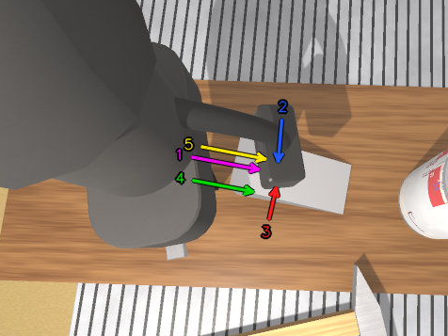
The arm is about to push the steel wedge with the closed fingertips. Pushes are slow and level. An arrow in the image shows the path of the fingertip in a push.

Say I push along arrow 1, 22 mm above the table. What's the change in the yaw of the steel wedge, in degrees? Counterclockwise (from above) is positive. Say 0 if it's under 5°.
0
